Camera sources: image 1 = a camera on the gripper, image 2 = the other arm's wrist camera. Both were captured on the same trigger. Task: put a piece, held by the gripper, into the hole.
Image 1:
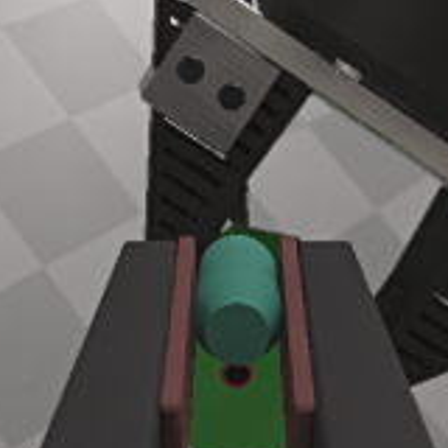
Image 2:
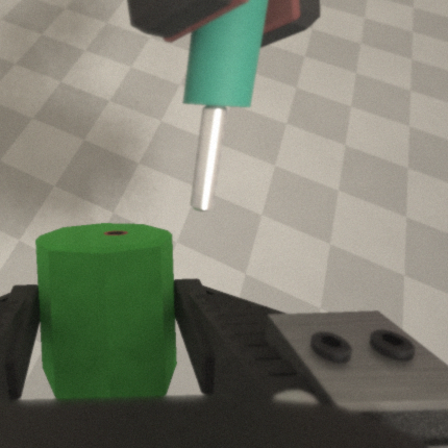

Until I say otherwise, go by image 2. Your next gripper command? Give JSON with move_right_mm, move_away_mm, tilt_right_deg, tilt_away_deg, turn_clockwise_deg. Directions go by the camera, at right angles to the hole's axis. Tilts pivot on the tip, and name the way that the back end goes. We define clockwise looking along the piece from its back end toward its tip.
{"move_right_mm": -17.5, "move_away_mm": 19.5, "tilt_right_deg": -8, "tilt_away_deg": 10, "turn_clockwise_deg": 0}
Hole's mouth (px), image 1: (236, 373)
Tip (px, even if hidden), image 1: (237, 249)
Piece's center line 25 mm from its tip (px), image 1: (237, 283)
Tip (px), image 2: (201, 209)
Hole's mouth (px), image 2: (115, 233)
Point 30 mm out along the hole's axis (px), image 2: (110, 108)
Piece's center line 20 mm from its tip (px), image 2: (217, 92)
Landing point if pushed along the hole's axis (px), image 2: (202, 252)
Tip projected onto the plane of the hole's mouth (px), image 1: (238, 230)
